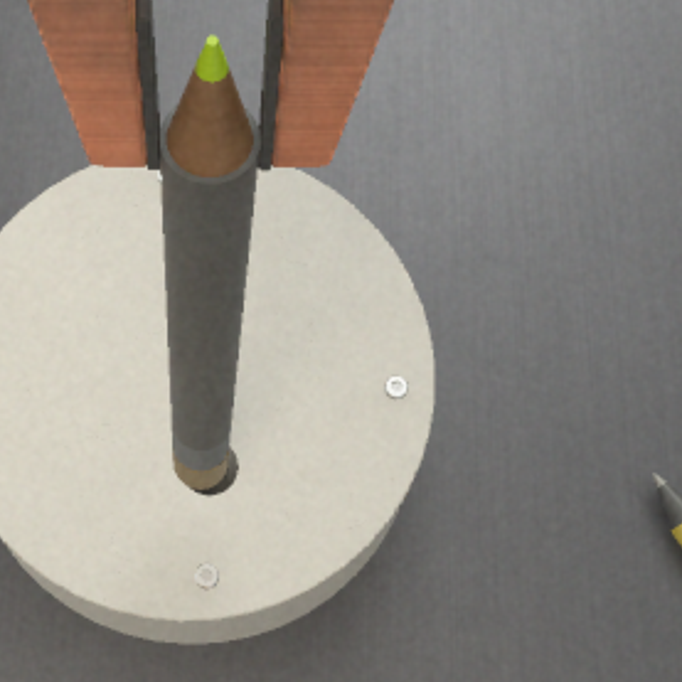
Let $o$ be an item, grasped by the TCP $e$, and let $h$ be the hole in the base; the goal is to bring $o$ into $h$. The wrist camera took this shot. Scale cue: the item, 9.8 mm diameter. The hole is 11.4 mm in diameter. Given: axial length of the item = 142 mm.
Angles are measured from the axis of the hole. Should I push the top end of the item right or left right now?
Left
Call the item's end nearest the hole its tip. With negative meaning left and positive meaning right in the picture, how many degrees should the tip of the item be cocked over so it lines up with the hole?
1.9°
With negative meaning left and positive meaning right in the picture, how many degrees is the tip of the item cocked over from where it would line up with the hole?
-1.9°
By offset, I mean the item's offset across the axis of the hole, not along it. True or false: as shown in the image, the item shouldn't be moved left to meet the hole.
True
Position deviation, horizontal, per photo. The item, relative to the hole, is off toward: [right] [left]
Left
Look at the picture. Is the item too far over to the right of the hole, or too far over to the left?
left
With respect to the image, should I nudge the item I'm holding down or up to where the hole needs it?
up
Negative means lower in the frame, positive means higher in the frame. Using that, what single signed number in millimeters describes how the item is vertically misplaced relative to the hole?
-4 mm
